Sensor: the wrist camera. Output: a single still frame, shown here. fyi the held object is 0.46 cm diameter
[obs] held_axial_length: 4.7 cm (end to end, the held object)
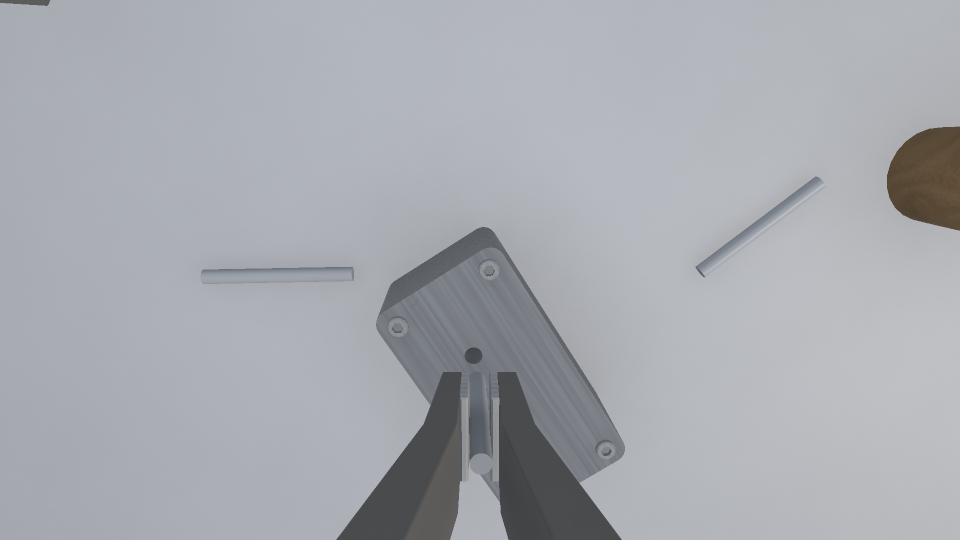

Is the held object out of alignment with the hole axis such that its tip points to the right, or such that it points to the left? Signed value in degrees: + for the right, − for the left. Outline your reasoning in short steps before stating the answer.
Tip at (476, 379)
30 mm back along its center line: (479, 426)
If it were straight, that would be at (482, 431)
The difference has a component of 2.4 px to the left
At about 4.39 px/mm, that's 2.4 / 4.39 = 0.5 mm
Its rear end leans asin(0.5 / 30) = 1° that way, so its tip points to the right
Answer: 1
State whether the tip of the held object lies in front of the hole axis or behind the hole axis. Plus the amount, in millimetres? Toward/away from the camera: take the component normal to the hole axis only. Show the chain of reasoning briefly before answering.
Tip at (476, 379), hole at (473, 355)
Gap along the axis ≈ 2.8 mm
Pushed straight in, it lands at (476, 375)
Its miss has a component of 19.7 px away from the viewer
Scale that way ≈ 3.36 px/mm
Offset = 19.7 / 3.36 = 5.9 mm
Answer: 5.9 mm behind
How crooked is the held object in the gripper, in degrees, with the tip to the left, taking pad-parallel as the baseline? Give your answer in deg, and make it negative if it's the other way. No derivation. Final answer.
1
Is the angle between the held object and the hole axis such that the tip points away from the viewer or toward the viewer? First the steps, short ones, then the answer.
If it were straight, the held object would be seen about 23° from end-on
It's seen about 21° from end-on
Its rear end leans 23 - 21 = 2° toward the viewer, so its tip points away from the viewer
Answer: away
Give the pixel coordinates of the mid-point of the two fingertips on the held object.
(479, 410)
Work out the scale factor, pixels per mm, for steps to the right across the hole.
3.6
